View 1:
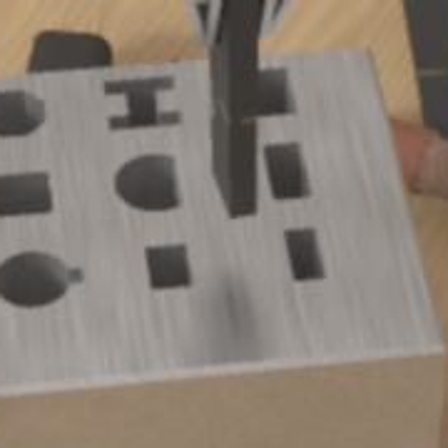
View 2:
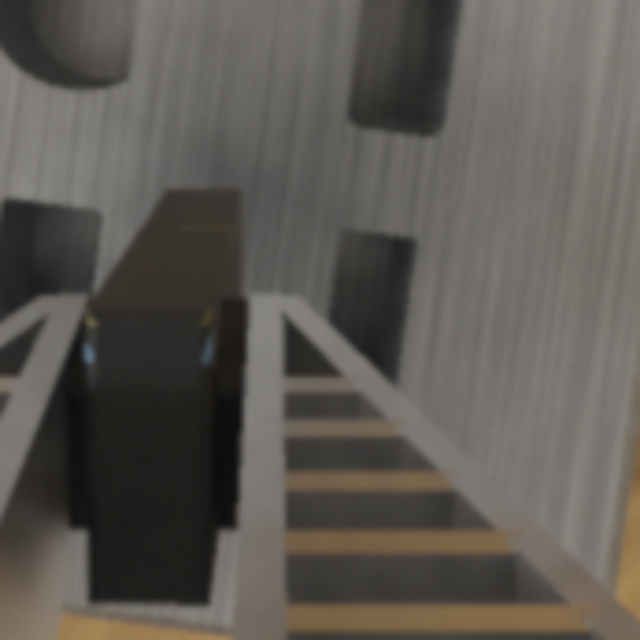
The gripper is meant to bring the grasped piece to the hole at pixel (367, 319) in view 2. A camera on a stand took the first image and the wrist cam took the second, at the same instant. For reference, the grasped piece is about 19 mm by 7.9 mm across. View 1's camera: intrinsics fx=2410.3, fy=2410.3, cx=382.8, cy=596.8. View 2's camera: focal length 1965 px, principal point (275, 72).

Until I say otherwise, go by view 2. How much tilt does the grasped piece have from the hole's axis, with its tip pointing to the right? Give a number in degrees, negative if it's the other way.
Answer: 0
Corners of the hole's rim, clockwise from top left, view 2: (341, 227), (418, 238), (394, 410), (317, 399)
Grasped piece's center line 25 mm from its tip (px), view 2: (193, 315)
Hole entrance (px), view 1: (304, 254)
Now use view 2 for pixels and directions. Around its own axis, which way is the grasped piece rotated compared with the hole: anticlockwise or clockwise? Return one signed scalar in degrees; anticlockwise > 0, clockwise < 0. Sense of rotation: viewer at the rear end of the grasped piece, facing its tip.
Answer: +8
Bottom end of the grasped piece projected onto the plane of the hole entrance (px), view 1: (234, 248)
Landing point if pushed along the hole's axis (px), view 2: (211, 255)
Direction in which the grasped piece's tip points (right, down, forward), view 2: [0.01, -0.03, 1.00]
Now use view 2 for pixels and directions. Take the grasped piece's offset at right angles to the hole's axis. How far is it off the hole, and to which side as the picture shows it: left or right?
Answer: 18.2 mm to the left
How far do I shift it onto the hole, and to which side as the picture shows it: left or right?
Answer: 18.2 mm to the right
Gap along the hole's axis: 0.0207 m
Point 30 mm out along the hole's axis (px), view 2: (380, 363)
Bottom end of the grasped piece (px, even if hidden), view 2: (204, 278)
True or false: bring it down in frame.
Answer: True
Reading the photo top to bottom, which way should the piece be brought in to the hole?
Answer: Toward the bottom
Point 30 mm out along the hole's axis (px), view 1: (306, 176)
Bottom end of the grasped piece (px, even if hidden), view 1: (234, 194)
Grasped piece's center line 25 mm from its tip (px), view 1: (234, 126)
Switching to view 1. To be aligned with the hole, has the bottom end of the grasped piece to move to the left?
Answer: No
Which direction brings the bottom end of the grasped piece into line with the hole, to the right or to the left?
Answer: Right
